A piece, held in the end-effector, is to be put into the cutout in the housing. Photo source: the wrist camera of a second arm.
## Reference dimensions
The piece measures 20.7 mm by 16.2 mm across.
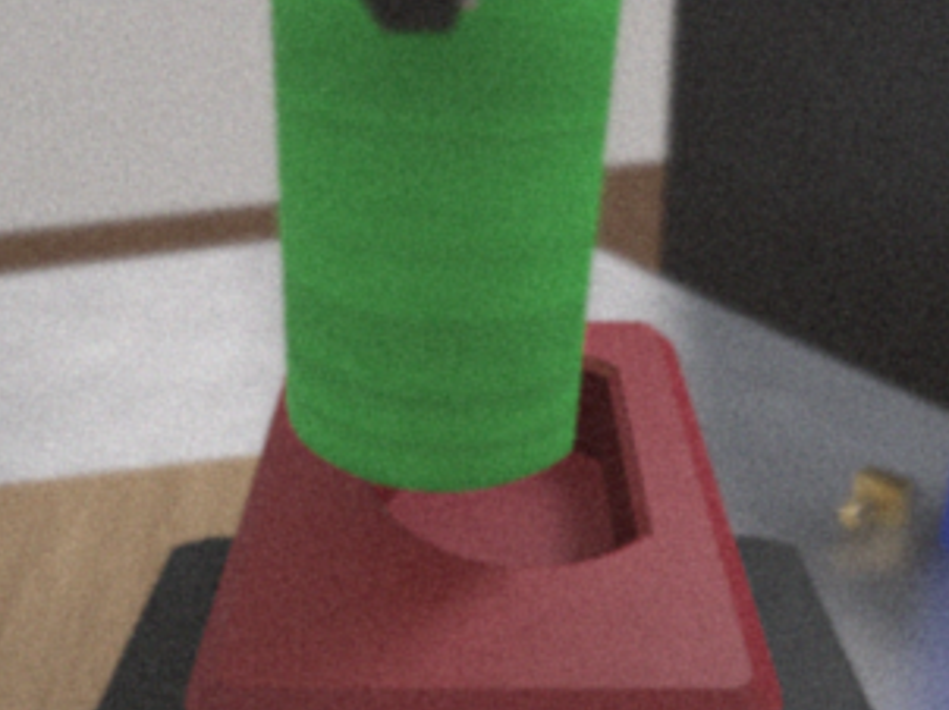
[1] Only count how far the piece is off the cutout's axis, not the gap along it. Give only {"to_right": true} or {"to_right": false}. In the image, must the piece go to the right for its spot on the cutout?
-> {"to_right": true}
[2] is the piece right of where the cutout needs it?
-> no
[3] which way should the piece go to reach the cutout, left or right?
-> right
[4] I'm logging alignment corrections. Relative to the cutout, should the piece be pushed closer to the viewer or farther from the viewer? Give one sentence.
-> It should be pushed farther from the viewer.
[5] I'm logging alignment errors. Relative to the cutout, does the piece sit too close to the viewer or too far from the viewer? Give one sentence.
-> It sits too close to the viewer.
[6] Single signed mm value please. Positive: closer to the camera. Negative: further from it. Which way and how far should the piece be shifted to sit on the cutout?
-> -3.1
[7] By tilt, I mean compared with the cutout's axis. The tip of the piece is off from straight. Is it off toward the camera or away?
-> toward
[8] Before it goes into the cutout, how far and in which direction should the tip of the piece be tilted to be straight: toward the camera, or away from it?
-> 5.3° away from the camera
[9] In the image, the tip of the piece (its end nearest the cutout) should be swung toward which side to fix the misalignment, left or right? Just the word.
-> right
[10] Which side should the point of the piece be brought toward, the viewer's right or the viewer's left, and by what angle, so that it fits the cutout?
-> The viewer's right, 3.1°
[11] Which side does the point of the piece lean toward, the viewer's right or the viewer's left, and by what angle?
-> The viewer's left, 3.1°
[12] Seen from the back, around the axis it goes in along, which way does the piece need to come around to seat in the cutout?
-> Clockwise
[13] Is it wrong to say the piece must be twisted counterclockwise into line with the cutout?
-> Yes
